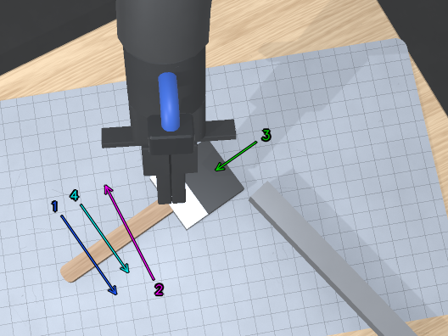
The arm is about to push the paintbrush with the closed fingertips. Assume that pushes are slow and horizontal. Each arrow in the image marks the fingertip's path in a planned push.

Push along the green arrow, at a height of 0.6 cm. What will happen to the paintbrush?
It slides along with almost no turn.
